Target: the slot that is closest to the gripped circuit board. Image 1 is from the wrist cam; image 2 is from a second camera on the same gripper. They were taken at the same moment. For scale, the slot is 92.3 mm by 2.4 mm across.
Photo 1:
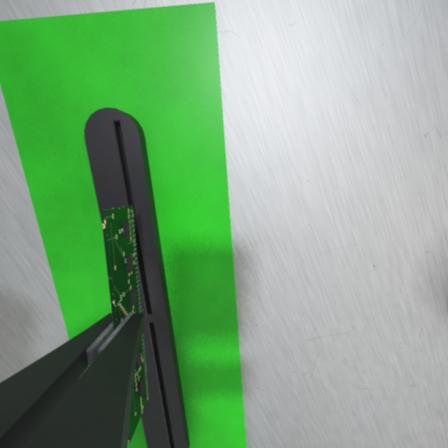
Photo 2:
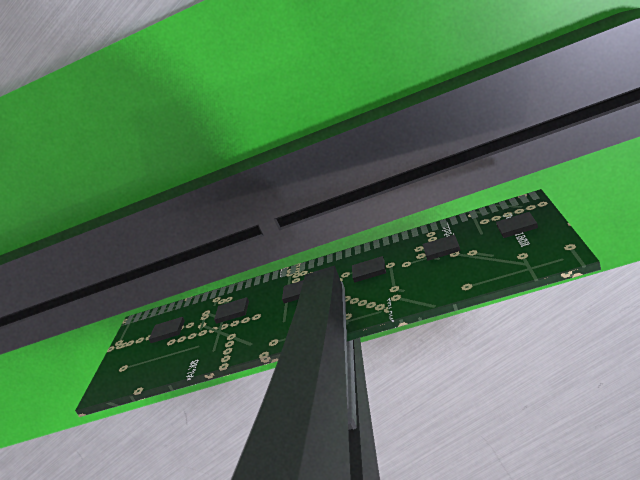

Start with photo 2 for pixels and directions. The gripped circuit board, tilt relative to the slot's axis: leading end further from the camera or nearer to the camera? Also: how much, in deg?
1 degree further
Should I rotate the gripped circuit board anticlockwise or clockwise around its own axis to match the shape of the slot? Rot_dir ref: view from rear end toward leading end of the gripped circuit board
Anticlockwise
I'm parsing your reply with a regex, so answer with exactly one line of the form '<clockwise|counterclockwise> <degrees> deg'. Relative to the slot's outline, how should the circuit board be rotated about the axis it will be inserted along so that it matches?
counterclockwise 4 deg
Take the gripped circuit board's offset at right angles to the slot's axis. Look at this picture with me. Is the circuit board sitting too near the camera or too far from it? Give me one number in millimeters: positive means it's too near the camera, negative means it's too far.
-13.4 mm
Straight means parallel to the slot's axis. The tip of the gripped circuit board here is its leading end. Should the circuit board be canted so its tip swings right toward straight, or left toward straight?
Right
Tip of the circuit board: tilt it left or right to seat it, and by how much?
Right by 4°
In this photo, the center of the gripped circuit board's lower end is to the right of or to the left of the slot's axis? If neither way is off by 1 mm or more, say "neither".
Left
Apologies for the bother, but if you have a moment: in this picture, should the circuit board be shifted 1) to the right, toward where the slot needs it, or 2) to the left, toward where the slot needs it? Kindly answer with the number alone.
1
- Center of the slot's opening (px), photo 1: (134, 227)
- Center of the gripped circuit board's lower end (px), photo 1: (139, 309)
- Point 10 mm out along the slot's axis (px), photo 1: (127, 231)
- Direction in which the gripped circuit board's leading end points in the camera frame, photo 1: [0.00, -0.27, 0.96]
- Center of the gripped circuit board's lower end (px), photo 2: (323, 259)
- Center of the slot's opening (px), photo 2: (463, 157)
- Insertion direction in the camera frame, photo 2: [0.09, -0.45, 0.89]
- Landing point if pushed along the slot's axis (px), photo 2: (330, 217)
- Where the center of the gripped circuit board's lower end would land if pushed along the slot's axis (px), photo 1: (151, 292)
